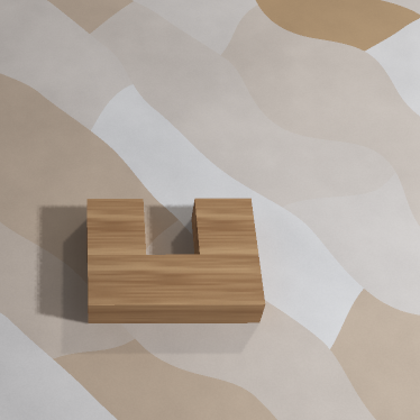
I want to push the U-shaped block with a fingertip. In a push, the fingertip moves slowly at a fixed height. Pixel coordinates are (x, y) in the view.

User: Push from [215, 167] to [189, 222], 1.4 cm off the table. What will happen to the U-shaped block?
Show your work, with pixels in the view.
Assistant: In the view, it goes mostly down.
The center of mass is at [171, 264]. Projected to the push's height, it's at [172, 259].
The push's line passes through the center of mass.
Pushing down, through the center of mass, slides it with almost no turn.
Answer: It slides along with almost no turn.
